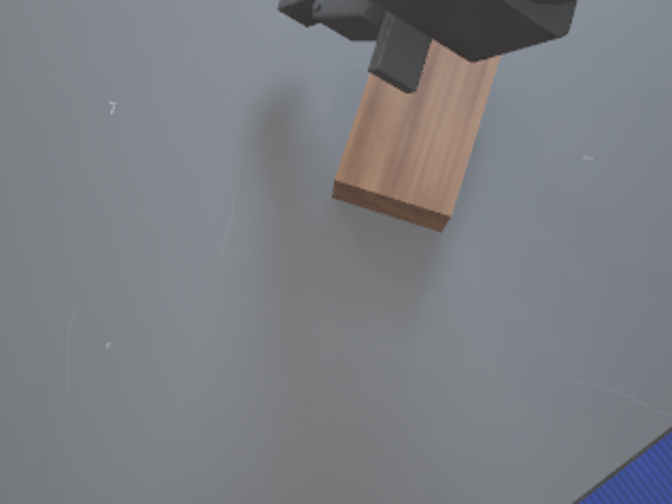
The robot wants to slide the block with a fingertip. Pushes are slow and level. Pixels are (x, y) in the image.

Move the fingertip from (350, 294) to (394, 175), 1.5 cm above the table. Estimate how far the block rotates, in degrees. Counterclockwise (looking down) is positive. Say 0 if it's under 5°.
0
